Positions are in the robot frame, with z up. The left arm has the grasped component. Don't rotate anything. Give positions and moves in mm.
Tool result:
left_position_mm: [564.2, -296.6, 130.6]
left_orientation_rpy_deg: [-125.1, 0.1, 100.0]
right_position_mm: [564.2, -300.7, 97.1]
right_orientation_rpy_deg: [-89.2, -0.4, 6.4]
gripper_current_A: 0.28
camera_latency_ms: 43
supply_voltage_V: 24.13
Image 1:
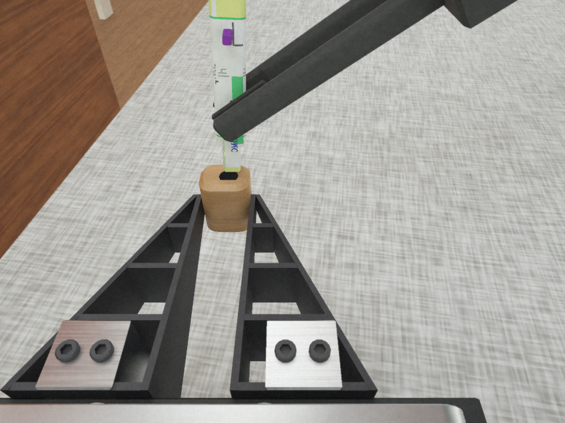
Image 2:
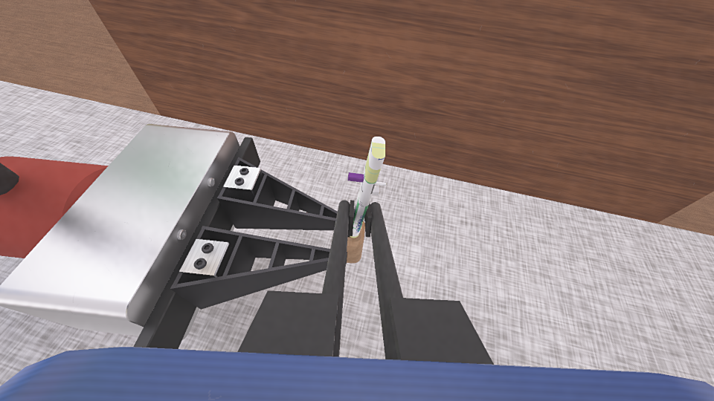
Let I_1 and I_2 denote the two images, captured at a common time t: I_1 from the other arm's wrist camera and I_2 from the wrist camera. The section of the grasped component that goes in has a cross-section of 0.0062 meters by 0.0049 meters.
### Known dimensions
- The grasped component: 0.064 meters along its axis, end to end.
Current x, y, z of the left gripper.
[564.2, -296.6, 130.6]
